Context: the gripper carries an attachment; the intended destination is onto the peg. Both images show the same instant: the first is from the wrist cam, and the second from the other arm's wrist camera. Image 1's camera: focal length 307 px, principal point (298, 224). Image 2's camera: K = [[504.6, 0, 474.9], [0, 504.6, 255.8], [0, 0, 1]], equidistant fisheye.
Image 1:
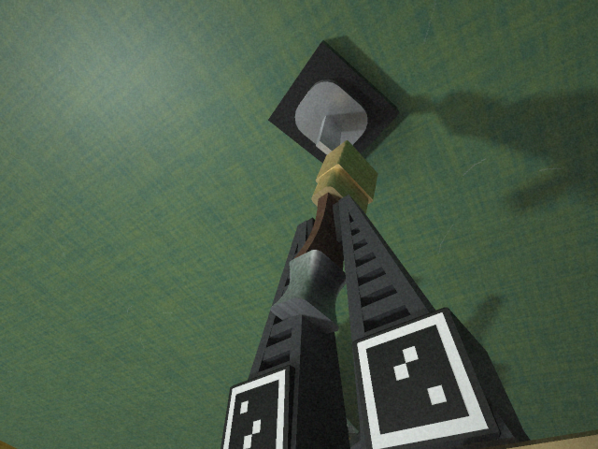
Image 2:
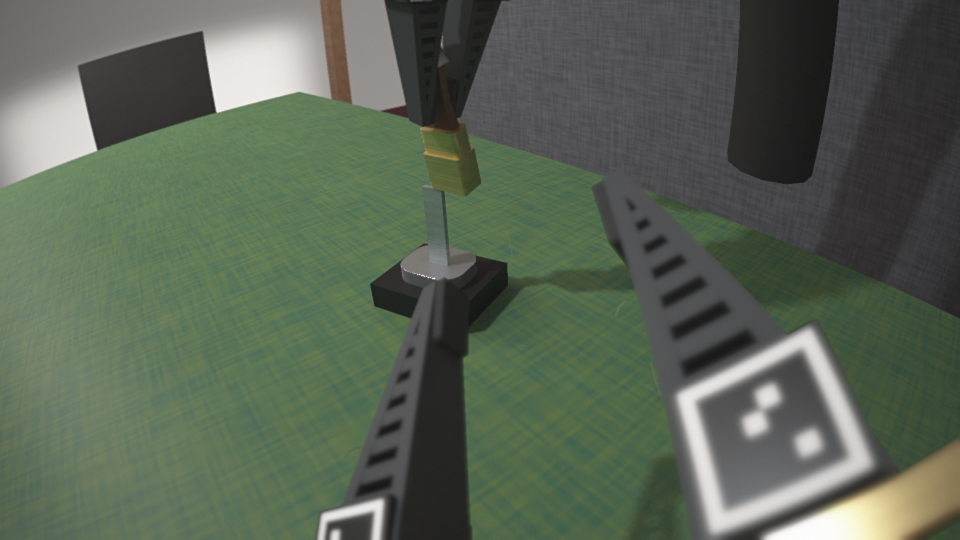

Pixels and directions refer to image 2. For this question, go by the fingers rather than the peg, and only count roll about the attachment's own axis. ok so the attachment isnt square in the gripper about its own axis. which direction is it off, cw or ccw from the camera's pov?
ccw
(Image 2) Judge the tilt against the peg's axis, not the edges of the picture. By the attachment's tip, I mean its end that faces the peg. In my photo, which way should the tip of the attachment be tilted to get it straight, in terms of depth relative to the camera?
Toward the camera
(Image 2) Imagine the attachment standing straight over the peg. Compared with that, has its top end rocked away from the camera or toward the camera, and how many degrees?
Toward the camera, 10 degrees.
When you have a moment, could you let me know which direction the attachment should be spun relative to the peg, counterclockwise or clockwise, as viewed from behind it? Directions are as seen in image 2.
Counterclockwise
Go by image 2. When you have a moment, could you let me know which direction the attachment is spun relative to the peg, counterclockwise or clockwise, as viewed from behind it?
Clockwise
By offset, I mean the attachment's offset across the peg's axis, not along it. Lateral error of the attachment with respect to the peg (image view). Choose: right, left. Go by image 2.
Right
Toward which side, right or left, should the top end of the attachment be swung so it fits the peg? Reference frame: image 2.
right
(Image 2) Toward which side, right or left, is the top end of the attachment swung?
left
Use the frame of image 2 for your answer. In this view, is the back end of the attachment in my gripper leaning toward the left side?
Yes
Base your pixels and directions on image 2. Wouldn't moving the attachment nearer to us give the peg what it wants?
No
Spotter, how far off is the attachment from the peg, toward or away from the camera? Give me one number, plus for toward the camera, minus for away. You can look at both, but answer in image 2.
+4.0 mm
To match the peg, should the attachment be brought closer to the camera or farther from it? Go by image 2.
Farther
